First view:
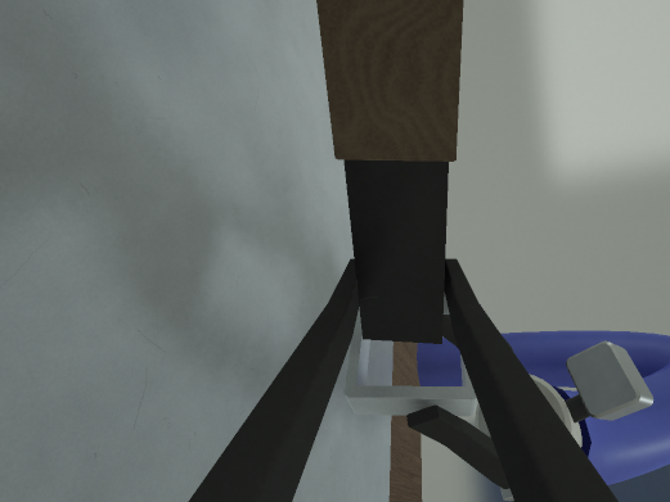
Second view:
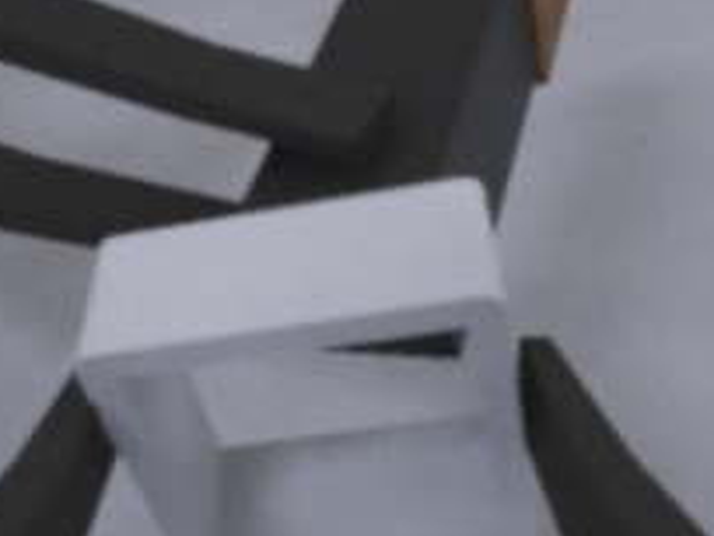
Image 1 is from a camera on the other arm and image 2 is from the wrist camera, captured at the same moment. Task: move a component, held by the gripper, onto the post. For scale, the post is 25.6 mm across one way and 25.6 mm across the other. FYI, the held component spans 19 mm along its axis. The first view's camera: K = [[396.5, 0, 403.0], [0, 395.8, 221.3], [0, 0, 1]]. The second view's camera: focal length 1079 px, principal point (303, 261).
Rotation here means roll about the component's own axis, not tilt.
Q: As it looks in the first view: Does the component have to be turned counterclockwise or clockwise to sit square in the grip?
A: counterclockwise
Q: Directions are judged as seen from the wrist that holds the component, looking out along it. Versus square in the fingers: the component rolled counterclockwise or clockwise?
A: counterclockwise
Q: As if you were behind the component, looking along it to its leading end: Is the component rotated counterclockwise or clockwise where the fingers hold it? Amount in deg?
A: 12 degrees counterclockwise
